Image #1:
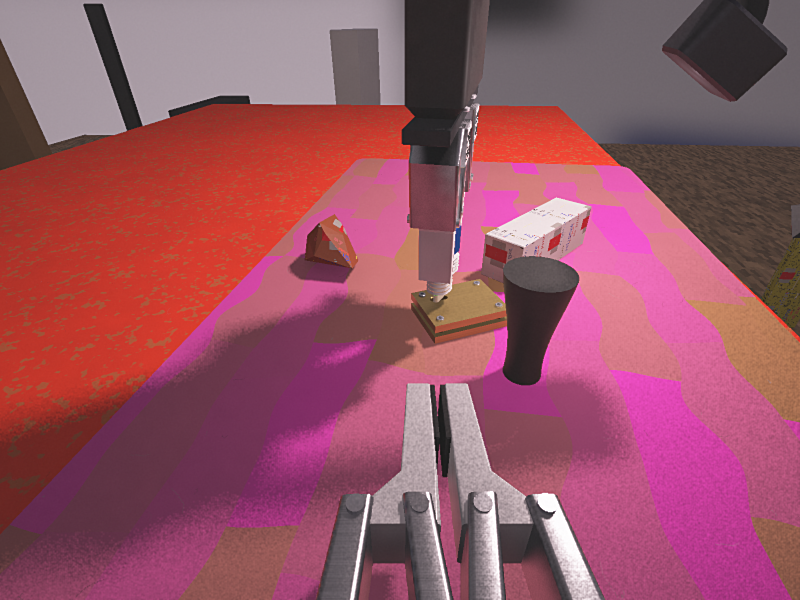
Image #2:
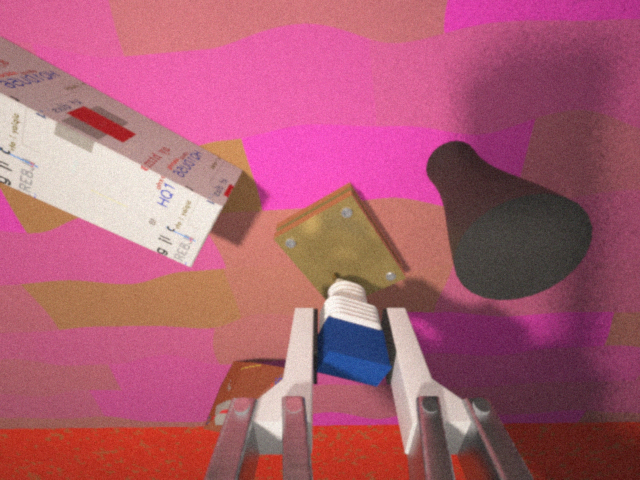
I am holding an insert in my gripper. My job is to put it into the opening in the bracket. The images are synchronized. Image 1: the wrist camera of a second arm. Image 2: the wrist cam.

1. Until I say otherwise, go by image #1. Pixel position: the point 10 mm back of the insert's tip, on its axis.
(439, 285)
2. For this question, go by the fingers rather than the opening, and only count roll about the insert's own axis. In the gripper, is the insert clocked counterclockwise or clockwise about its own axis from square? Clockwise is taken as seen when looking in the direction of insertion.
Clockwise
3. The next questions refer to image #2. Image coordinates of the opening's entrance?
(340, 281)
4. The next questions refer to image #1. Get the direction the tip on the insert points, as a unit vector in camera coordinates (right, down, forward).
[0.01, 0.82, 0.57]
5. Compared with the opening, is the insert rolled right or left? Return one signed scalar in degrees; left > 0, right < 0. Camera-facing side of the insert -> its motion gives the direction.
-36.1
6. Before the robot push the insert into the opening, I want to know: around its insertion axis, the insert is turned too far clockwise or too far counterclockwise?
Too far counterclockwise
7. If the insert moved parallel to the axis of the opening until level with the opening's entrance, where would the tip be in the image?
(438, 300)
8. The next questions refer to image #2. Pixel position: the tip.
(345, 283)
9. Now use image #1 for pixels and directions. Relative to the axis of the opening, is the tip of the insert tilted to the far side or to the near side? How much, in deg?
Far side, 1.4 degrees
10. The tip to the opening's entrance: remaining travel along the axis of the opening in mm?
1.1 mm
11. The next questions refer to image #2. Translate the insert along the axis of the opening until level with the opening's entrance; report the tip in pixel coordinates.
(345, 281)
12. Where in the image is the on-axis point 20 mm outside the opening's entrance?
(342, 312)
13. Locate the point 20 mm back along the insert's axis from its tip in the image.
(348, 313)
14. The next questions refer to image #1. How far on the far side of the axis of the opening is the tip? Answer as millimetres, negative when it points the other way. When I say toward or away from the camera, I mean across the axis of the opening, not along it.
-2.2
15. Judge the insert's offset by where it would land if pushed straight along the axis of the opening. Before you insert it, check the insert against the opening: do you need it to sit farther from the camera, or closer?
Farther
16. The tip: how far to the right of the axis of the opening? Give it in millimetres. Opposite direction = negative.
-0.1
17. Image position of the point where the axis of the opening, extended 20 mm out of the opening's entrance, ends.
(439, 271)
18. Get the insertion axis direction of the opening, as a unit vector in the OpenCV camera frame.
[0.01, 0.84, 0.55]
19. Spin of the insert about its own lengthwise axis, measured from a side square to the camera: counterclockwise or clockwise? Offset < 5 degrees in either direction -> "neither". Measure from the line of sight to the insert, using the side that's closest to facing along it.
Clockwise
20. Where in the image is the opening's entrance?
(438, 298)
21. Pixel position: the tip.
(438, 298)
